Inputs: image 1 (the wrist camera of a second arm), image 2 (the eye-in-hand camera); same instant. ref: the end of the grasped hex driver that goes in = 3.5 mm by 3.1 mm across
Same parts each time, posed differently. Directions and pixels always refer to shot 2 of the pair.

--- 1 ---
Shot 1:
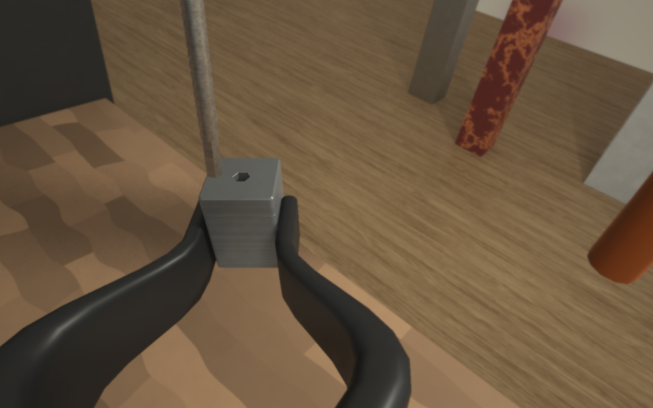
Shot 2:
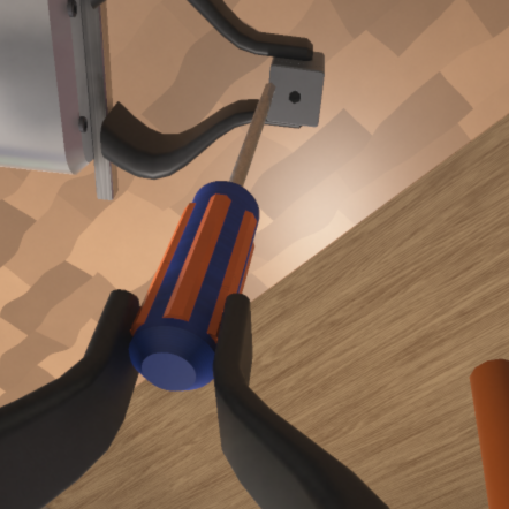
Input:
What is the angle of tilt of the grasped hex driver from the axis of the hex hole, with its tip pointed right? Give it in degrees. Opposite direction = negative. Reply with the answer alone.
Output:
3

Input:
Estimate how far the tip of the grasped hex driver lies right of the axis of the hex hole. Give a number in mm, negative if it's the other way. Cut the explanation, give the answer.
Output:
-8

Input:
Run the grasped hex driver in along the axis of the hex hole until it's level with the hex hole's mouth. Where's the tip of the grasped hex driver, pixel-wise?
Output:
(271, 81)

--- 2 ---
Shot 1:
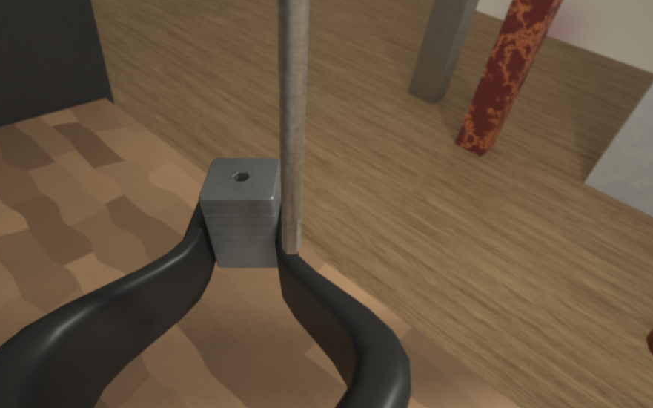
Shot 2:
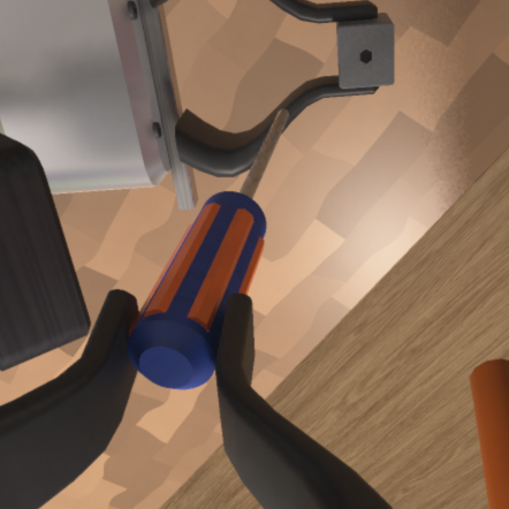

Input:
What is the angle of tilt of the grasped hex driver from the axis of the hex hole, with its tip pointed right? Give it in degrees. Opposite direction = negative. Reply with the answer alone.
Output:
6

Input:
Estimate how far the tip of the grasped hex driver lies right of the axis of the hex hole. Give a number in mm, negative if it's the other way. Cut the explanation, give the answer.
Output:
-25

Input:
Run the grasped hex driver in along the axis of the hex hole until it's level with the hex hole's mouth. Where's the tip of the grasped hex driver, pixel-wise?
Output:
(284, 111)
